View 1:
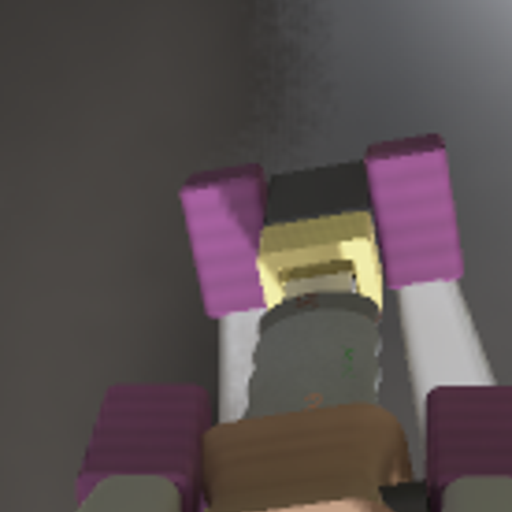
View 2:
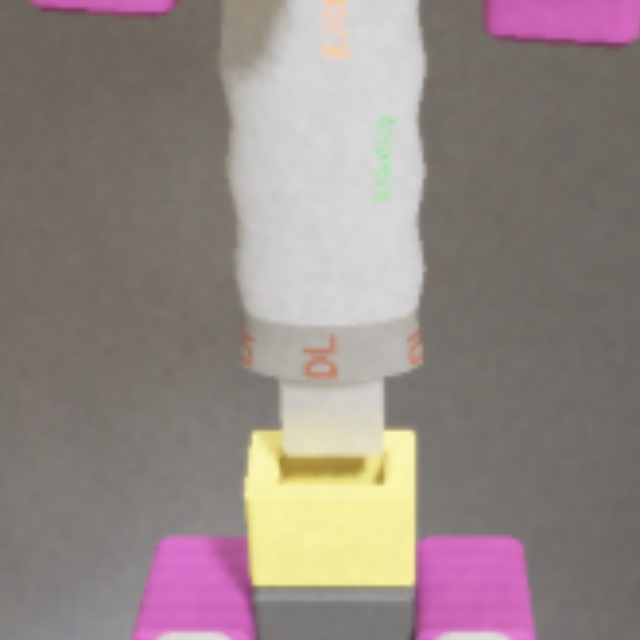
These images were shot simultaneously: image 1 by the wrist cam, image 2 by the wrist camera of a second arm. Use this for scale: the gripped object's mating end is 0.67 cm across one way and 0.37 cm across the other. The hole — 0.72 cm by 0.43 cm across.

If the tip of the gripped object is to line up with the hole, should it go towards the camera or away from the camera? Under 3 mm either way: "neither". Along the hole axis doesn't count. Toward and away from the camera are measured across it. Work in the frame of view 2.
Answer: neither
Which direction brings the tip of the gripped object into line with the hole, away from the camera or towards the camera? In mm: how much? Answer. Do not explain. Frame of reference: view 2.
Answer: 0.0 mm
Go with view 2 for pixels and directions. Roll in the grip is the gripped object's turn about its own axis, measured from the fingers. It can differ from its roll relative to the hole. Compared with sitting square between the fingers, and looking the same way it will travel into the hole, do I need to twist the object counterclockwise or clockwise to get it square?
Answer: clockwise
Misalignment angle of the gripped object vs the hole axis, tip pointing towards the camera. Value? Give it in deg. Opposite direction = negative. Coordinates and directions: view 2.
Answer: 1
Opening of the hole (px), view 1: x=320, y=284
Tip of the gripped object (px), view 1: x=321, y=292
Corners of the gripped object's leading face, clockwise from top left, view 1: x=284, y=280, x=351, y=270, x=358, y=304, x=292, y=314
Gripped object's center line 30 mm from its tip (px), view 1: x=307, y=442
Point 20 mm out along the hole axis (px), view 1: x=312, y=378
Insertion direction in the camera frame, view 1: [0.00, -0.48, 0.88]
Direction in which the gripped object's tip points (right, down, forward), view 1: [0.01, -0.47, 0.88]
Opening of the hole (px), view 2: x=331, y=464
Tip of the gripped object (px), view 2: x=334, y=440
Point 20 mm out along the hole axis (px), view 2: x=323, y=191
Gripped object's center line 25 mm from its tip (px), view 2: x=322, y=77
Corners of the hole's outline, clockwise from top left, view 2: x=280, y=446, x=385, y=446, x=384, y=482, x=277, y=482
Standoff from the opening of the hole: 2.0 mm
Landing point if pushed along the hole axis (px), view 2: x=335, y=464
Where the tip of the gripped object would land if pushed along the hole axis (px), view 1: x=322, y=284
